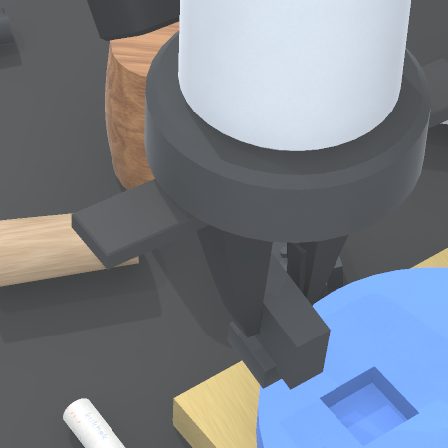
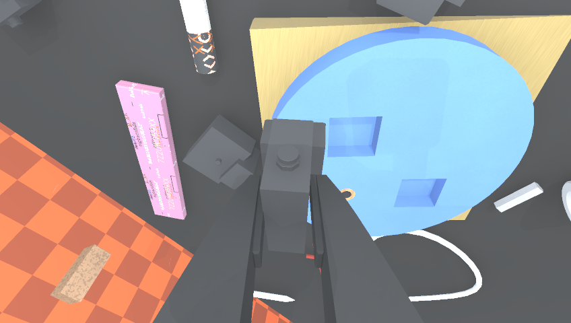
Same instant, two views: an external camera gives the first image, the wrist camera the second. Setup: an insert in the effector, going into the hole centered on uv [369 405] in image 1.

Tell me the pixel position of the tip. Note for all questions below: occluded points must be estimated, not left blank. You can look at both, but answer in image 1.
(271, 351)
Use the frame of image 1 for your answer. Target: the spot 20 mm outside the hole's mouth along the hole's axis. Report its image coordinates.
(374, 366)
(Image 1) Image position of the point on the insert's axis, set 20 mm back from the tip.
(276, 318)
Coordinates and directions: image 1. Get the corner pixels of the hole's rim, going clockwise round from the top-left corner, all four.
(319, 398), (374, 366), (419, 413), (363, 446)
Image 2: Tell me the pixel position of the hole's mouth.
(353, 138)
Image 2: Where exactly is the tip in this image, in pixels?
(295, 141)
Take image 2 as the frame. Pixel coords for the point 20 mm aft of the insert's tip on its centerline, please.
(290, 186)
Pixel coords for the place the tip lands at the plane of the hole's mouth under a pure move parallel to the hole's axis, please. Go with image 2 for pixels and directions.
(295, 103)
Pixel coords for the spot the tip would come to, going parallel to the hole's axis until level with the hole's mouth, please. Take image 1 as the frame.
(267, 402)
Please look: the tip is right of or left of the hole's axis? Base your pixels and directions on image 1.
left
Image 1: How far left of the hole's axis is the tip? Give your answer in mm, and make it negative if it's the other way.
32.5
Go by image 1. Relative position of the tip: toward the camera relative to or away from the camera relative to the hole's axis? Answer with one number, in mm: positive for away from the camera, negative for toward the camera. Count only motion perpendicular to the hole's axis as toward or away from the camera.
-3.7
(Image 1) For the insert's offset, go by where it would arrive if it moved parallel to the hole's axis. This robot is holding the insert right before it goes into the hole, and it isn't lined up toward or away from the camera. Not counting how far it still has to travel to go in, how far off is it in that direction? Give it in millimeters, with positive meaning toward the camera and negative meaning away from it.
+3.7 mm
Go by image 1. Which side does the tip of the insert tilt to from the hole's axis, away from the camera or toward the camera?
away
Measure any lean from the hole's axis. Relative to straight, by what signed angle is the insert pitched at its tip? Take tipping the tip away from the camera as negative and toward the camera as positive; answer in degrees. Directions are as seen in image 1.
-9°
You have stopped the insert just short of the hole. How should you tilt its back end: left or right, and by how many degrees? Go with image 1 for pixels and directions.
Left, 2°
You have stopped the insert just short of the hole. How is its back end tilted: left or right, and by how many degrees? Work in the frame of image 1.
Right, 2°
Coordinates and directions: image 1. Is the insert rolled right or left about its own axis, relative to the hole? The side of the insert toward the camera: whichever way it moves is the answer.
left
